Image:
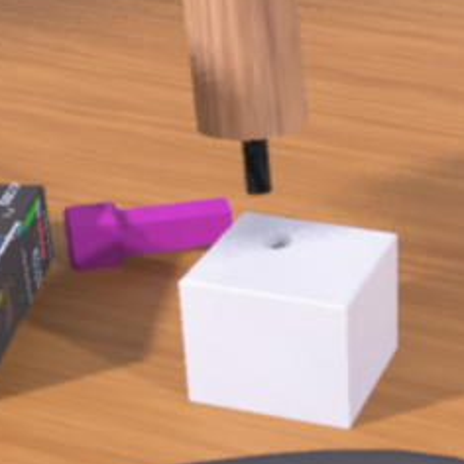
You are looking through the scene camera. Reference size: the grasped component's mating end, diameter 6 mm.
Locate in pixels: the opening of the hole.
[276, 241]
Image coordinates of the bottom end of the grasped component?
[259, 191]
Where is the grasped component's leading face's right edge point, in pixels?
[272, 190]
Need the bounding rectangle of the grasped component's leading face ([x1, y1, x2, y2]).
[245, 187, 272, 195]
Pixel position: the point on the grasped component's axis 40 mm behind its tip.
[241, 10]
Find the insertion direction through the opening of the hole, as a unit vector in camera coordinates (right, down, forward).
[-0.04, 0.87, 0.49]
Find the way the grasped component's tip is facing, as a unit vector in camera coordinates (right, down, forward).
[0.02, 0.93, 0.37]
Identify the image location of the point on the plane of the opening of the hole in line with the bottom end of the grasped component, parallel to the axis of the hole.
[260, 207]
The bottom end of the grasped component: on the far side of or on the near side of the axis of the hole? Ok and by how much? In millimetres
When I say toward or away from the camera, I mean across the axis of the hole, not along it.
far side, 16 mm
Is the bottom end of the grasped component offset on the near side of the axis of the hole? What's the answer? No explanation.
no
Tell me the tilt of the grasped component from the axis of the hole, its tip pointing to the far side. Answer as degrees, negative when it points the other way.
-8
